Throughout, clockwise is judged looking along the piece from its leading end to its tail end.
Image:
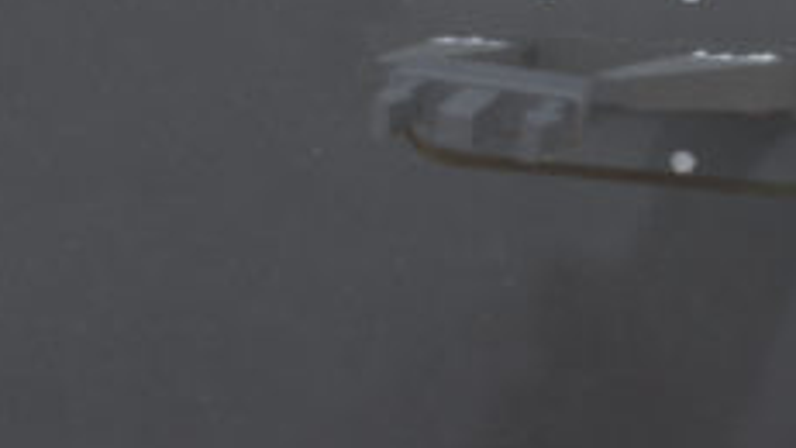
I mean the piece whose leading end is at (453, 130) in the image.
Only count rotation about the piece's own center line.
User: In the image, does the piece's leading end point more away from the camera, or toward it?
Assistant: Toward
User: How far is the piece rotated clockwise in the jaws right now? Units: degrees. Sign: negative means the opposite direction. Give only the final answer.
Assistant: 5
